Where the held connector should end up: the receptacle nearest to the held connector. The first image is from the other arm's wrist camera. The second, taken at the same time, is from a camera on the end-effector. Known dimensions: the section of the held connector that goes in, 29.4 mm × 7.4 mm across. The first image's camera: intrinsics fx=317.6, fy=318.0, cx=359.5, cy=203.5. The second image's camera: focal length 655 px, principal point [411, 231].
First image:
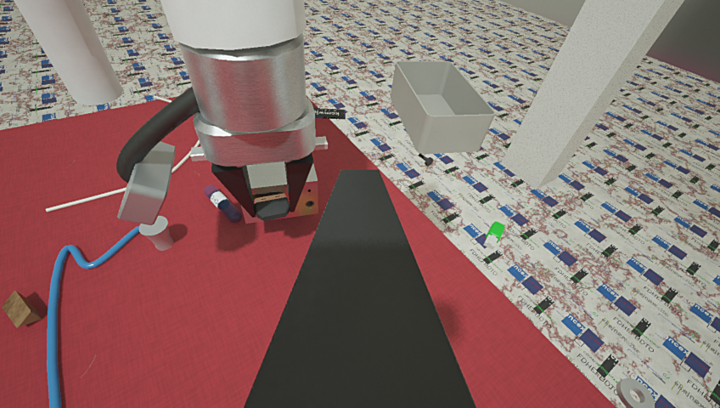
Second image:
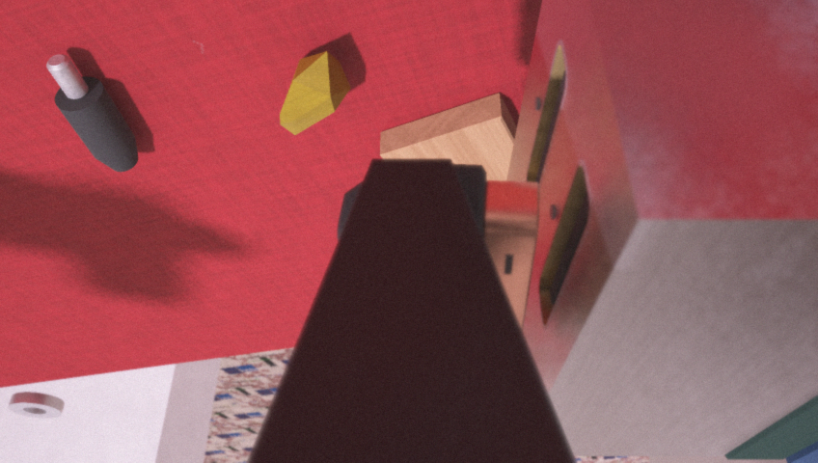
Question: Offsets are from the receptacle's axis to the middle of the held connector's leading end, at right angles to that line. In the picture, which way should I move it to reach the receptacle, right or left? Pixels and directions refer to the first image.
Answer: left
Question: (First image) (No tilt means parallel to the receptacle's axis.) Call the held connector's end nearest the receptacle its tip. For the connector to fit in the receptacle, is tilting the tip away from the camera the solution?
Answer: Yes
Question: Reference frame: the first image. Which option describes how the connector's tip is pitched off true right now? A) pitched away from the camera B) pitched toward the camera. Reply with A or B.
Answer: B
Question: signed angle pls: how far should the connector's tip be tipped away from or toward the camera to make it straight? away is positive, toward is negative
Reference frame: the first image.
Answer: +6°
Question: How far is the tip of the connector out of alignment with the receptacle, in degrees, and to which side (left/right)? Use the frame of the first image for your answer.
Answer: 5 degrees, left
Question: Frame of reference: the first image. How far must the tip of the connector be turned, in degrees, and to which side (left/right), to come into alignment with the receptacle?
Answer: 5 degrees, right
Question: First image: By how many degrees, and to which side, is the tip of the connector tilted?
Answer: 5° to the left
